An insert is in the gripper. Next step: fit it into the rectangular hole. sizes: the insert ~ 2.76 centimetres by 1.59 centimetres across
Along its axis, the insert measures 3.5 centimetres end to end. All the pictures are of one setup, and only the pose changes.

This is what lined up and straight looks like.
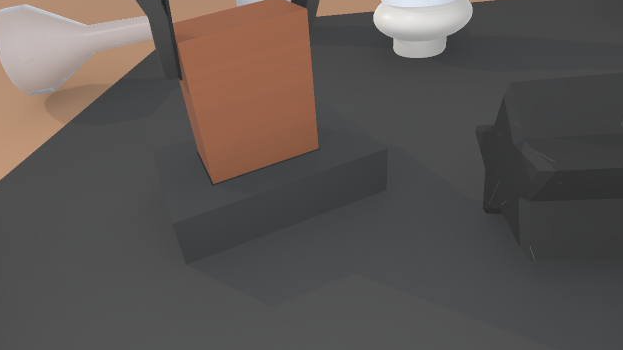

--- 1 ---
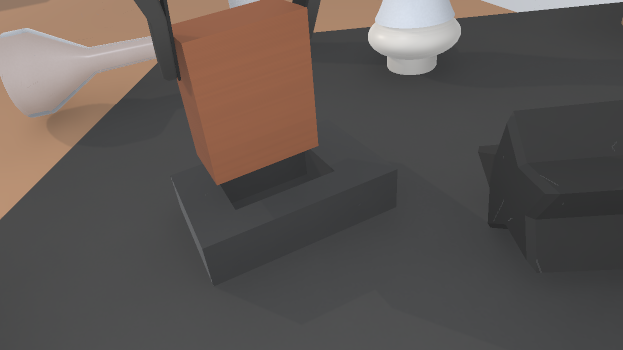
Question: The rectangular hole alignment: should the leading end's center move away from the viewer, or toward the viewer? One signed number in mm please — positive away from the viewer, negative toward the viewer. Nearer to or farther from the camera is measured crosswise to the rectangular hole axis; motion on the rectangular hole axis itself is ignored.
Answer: 1.4
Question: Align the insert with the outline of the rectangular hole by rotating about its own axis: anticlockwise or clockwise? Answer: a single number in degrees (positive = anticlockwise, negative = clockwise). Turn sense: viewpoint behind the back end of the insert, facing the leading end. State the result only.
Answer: -1
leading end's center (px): (256, 150)
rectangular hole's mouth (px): (272, 173)

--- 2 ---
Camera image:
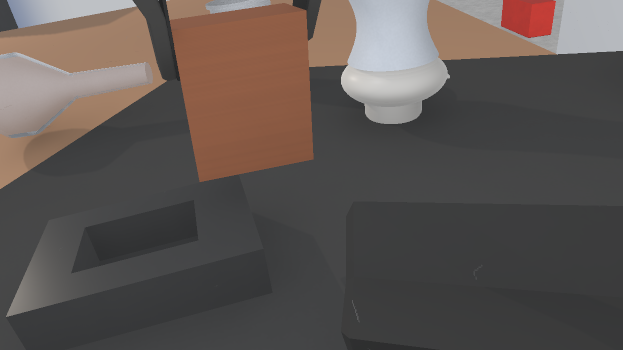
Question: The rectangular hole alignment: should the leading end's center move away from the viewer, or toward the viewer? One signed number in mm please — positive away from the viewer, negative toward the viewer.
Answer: -5.2
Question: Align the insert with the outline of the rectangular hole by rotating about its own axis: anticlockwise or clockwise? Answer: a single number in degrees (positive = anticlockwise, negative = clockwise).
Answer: -1
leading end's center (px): (250, 155)
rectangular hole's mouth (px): (137, 233)

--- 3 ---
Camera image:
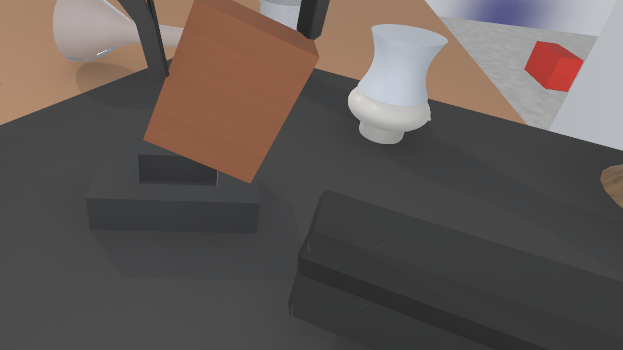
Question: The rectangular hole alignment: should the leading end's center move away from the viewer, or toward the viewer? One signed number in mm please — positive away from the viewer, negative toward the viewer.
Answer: 26.3
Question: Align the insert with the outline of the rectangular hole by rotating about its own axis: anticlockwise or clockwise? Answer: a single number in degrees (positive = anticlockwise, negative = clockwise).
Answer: 7
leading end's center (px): (202, 146)
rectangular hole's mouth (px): (176, 169)

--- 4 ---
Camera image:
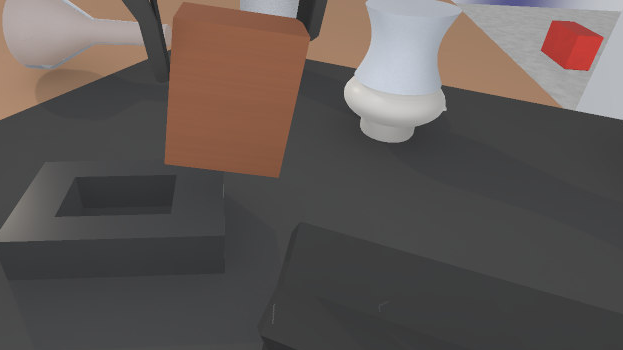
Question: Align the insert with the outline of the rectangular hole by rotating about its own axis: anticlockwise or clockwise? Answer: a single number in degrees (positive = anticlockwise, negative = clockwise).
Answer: 3
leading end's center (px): (223, 153)
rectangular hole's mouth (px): (120, 194)

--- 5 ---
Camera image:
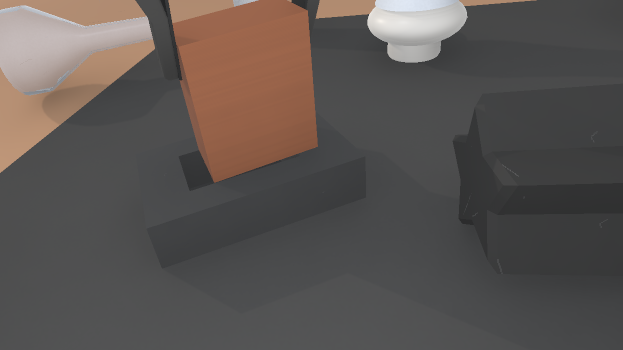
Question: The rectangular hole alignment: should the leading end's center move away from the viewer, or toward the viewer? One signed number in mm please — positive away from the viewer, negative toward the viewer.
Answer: -1.0
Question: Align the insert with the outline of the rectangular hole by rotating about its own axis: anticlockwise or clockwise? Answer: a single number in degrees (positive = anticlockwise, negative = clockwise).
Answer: -2
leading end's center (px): (256, 147)
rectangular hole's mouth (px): (236, 156)

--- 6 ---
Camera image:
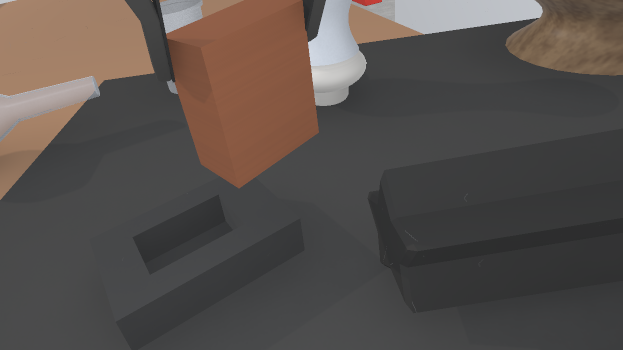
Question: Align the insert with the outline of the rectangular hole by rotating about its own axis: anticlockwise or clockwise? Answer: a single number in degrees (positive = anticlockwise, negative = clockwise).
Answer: -10
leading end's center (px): (260, 148)
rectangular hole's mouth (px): (187, 230)

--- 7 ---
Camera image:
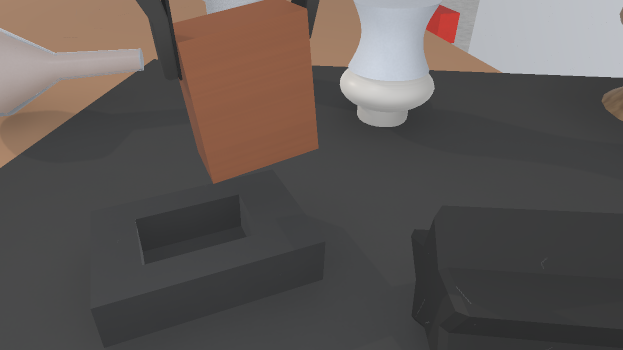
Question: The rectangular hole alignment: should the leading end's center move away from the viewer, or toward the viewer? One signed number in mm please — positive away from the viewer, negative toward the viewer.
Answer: -10.4
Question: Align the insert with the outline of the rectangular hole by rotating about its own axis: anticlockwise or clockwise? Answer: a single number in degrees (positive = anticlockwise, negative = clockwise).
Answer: 0
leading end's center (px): (256, 150)
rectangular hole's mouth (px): (195, 226)
